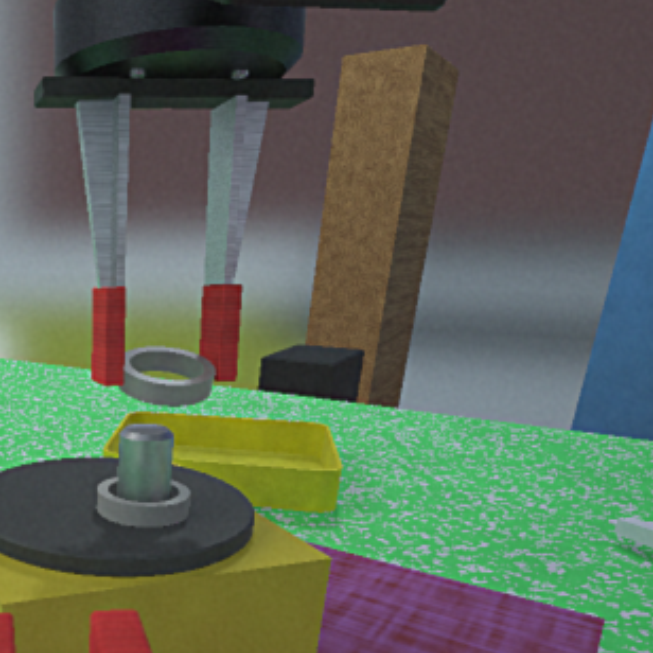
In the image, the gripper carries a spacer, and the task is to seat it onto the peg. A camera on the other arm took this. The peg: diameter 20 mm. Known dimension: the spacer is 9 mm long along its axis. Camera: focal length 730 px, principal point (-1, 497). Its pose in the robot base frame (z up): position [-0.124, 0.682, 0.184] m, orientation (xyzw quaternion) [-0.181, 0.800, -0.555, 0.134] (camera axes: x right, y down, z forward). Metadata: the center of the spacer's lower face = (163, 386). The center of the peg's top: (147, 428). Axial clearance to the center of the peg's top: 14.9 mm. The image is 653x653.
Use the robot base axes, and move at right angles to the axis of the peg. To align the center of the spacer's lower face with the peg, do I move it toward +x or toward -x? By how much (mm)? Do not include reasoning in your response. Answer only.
3 mm +x
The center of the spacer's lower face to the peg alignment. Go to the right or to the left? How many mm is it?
5 mm left
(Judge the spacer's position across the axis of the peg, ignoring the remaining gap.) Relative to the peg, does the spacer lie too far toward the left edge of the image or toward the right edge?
It lies too far toward the right edge.
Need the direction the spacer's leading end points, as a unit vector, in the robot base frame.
[0.14, -0.19, -0.97]
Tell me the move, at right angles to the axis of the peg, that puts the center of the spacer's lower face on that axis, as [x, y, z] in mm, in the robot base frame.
[3.0, 8.2, 0.0]
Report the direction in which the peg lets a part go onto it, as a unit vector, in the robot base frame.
[0.00, 0.00, -1.00]
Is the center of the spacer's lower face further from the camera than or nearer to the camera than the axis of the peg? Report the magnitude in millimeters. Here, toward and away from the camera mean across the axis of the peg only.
Unclear from this view: probably between 3 mm nearer and 11 mm further. I'd look again from closer, or from another side.
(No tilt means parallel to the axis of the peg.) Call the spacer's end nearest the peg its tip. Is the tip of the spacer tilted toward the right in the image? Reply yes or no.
no
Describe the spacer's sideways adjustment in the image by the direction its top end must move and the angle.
Left, 5°
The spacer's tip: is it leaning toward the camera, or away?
away
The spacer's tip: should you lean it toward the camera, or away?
toward
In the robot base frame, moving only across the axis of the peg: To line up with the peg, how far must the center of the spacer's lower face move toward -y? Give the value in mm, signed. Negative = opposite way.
-8
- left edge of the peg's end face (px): (125, 428)
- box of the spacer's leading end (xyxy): [116, 367, 210, 407]
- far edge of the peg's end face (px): (147, 423)
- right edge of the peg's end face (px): (168, 429)
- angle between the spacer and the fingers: 18 degrees
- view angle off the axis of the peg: 75 degrees
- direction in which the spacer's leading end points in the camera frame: [-0.03, 0.83, 0.55]
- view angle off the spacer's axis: 66 degrees
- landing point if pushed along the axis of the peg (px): (160, 424)
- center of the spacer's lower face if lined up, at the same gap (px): (149, 389)
